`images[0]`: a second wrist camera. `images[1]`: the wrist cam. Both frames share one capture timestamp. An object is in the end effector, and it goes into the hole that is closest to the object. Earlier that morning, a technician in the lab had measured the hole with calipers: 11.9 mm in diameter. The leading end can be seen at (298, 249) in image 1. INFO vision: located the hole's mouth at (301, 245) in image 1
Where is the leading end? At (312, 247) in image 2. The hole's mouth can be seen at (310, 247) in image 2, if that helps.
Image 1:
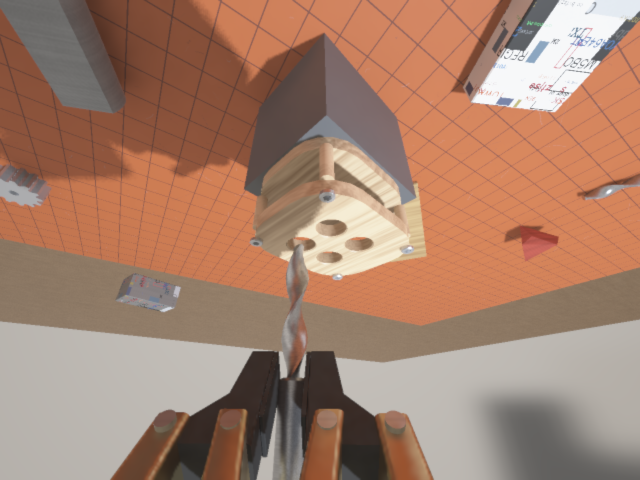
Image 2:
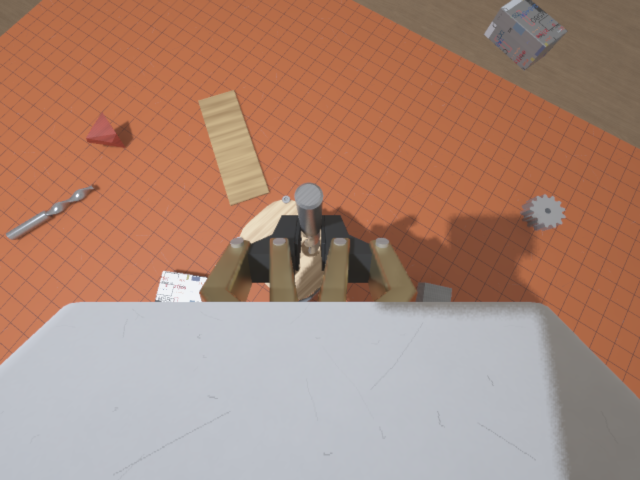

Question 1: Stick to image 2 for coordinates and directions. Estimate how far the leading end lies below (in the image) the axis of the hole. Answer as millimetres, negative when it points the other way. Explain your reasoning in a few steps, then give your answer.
Leading end at (312, 247), hole at (310, 247)
Gap along the axis ≈ 2.3 mm
Pushed straight in, it lands at (312, 247)
Its miss has a component of 0.7 px down in the image
Scale that way ≈ 1.57 px/mm
Offset = 0.7 / 1.57 = 0.4 mm
Answer: 0.4

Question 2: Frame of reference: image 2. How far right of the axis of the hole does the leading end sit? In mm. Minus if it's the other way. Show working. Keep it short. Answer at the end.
Leading end at (312, 247), hole at (310, 247)
Gap along the axis ≈ 2.3 mm
Pushed straight in, it lands at (312, 247)
Its miss has a component of 1.7 px right
Scale that way ≈ 1.59 px/mm
Offset = 1.7 / 1.59 = 1.1 mm
Answer: 1.1
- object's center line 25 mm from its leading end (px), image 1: (296, 308)
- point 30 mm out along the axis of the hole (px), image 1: (298, 316)
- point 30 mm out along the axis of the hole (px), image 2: (309, 236)
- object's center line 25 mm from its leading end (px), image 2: (311, 238)
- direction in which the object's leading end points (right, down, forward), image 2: [0.00, 0.22, 0.97]
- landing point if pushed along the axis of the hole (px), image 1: (298, 244)
